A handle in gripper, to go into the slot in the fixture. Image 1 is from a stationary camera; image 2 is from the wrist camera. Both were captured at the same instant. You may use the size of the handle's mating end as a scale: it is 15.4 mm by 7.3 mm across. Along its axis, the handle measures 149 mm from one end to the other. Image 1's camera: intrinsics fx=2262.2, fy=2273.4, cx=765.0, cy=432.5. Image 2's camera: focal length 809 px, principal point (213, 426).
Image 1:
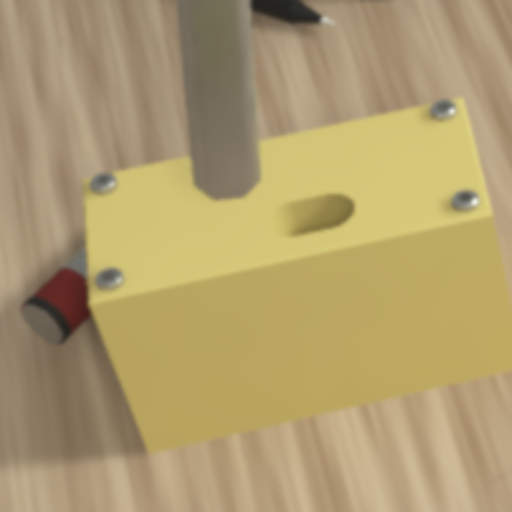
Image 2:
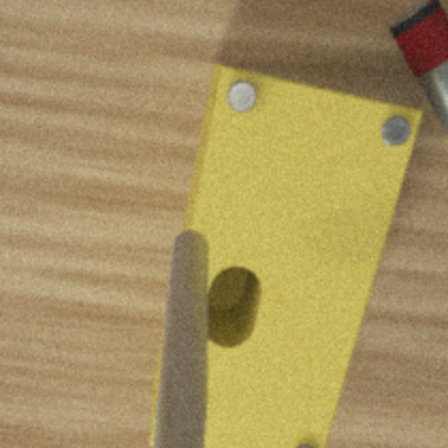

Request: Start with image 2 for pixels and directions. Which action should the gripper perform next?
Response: Swing the handle's rear end 10.3 degrees toward the top of the picture, pivoting on its leading end. Roll it 3.0 degrees clockwise, as seen from its rear end. Shift the handle 0.0110 m to the right and 0.0181 m toward the bottom of the picture. Then guide it straight in.

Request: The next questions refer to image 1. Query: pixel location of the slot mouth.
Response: (311, 215)

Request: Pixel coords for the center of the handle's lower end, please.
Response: (228, 193)

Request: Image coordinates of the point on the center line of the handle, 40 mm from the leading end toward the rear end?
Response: (216, 46)

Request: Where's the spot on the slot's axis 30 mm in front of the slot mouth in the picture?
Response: (282, 116)

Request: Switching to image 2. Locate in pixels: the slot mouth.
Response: (232, 307)

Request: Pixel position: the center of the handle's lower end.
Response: (188, 256)

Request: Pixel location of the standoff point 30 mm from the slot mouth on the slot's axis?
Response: (240, 346)

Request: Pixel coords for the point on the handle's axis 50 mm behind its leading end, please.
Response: (182, 376)

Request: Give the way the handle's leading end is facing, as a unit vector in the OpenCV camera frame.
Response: [0.00, -0.57, 0.82]

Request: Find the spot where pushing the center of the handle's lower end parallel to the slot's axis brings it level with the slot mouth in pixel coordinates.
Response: (187, 235)

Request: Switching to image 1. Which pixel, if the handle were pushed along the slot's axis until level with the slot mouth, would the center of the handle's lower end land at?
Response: (252, 267)
